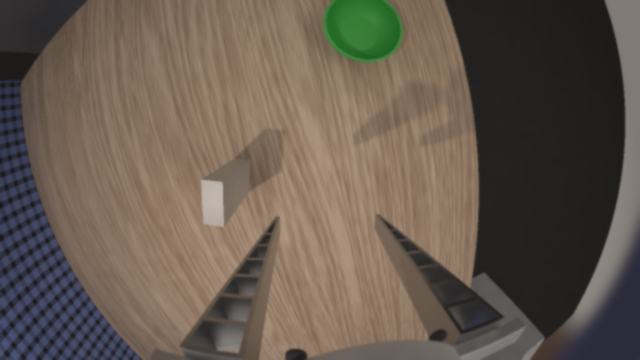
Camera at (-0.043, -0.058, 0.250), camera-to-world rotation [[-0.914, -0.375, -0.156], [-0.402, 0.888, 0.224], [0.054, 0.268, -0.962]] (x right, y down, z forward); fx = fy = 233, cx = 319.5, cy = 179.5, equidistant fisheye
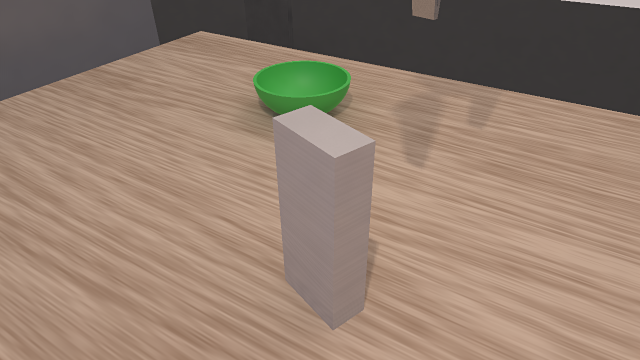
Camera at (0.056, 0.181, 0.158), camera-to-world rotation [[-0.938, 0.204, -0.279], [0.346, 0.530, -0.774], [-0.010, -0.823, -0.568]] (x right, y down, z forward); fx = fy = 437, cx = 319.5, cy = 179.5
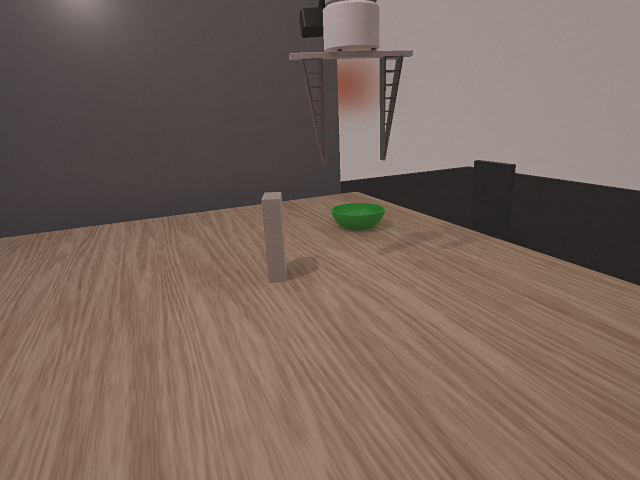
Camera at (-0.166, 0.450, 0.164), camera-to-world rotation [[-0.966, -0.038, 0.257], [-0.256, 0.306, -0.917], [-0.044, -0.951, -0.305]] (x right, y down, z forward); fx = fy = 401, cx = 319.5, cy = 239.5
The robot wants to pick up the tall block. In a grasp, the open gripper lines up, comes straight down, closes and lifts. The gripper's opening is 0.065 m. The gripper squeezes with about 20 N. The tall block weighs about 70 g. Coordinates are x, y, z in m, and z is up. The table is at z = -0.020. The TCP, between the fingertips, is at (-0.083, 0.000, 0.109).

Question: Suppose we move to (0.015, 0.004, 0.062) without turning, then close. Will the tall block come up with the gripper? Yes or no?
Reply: No

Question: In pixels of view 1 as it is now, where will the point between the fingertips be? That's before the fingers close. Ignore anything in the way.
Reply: (217, 160)

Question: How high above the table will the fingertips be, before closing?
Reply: 0.082 m

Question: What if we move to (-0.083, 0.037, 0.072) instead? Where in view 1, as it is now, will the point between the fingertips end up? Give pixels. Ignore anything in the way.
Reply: (306, 238)

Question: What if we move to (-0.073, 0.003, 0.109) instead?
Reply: (313, 220)
